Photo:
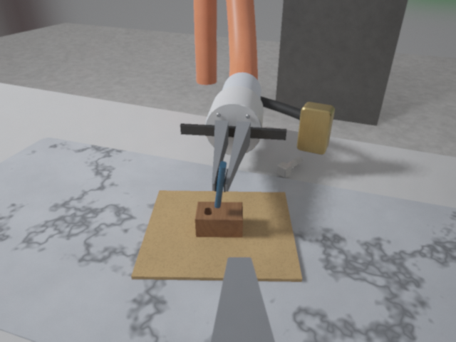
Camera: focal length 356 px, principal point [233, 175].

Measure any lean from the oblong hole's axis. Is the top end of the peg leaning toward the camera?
Yes
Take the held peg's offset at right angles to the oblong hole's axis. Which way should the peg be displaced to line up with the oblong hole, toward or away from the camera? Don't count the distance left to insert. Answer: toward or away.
away
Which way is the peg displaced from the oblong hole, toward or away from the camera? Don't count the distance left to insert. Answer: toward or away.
toward
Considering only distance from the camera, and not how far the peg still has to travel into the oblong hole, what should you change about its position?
Move it farther from the camera
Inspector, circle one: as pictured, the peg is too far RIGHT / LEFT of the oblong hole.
Right
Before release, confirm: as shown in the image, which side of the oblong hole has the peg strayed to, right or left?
Right
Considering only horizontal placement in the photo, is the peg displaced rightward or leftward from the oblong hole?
It's displaced rightward.
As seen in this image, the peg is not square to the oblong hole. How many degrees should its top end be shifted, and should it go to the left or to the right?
6 degrees, to the left
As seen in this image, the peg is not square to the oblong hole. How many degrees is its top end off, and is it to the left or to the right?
6 degrees, to the right
